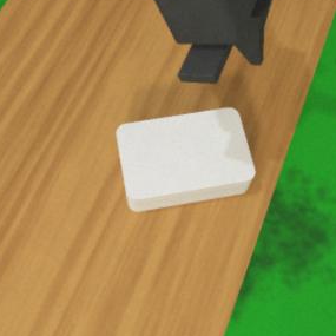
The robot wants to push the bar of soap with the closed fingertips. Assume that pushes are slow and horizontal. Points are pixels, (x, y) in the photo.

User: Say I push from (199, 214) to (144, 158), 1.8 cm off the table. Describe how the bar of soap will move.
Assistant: It slides, and turns clockwise by about 35° (seen from above).
